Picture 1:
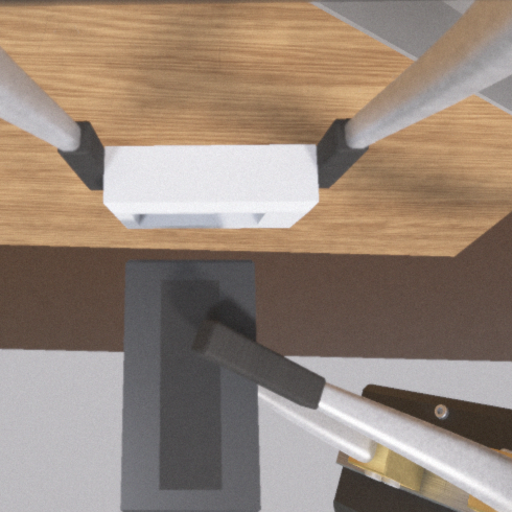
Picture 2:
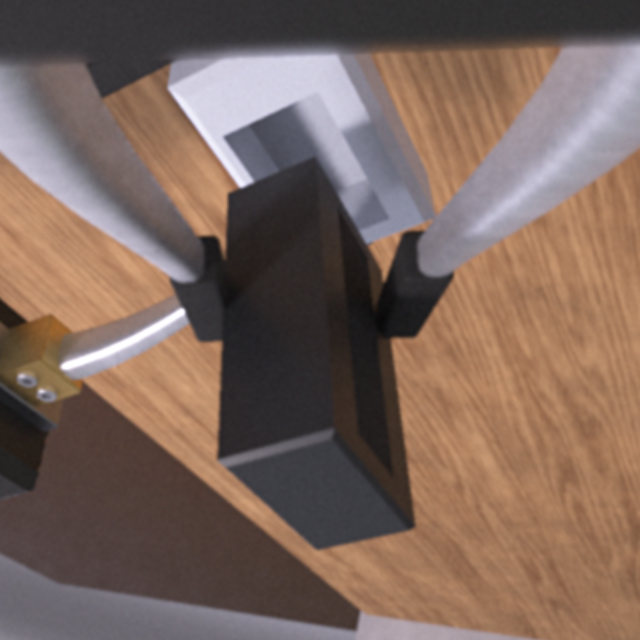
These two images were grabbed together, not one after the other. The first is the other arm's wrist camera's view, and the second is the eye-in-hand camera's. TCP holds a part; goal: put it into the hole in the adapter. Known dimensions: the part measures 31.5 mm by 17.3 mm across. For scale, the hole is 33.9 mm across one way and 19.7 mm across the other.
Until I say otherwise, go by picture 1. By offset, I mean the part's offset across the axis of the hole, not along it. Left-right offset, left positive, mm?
2 mm

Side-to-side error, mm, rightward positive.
-2 mm

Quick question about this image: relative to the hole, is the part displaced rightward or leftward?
It's displaced leftward.

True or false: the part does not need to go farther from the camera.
False
